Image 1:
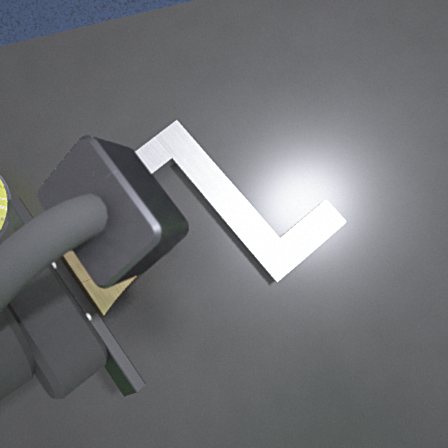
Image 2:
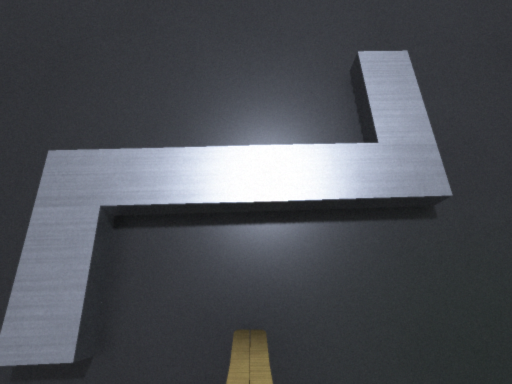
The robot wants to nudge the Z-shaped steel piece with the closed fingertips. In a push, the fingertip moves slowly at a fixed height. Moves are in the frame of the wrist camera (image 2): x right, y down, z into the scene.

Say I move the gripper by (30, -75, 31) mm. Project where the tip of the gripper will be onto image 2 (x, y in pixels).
(322, 120)

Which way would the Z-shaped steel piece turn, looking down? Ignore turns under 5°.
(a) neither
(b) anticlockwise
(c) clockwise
b

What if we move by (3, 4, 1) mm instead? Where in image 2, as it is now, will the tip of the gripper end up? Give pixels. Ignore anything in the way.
(260, 342)

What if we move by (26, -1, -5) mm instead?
(336, 339)
